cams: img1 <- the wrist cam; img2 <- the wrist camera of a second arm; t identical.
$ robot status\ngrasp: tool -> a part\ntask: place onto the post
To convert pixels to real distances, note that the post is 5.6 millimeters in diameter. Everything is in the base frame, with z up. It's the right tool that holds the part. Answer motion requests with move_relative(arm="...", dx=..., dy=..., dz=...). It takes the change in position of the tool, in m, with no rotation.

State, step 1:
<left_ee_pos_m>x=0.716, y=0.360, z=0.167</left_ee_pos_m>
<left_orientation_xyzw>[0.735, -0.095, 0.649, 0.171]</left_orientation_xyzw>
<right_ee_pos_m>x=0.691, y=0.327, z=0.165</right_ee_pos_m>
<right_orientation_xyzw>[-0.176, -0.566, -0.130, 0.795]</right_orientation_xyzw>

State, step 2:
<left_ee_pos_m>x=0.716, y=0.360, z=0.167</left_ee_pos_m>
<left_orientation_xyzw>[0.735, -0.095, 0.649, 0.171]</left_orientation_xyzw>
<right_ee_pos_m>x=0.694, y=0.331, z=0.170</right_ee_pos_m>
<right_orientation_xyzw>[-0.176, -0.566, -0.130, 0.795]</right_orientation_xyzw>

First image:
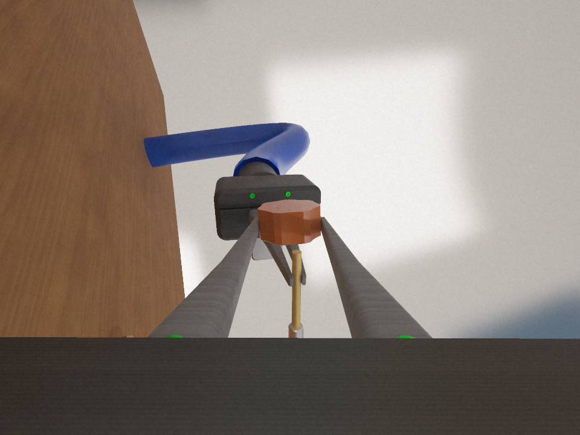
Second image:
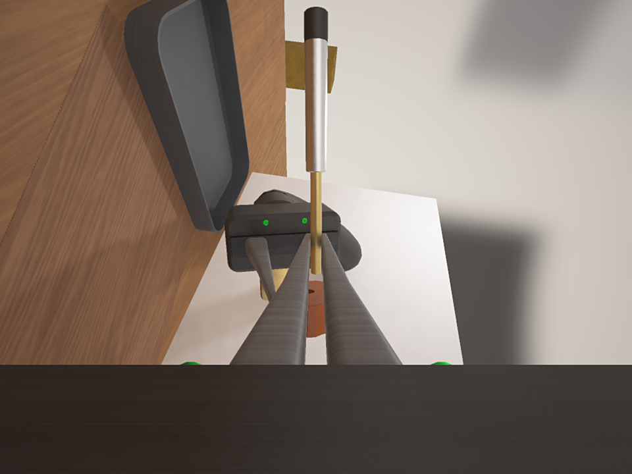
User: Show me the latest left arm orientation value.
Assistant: [0.735, -0.095, 0.649, 0.171]

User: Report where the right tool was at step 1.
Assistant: x=0.691, y=0.327, z=0.165

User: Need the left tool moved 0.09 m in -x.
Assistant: move_relative(arm="left", dx=-0.090, dy=0.000, dz=0.000)
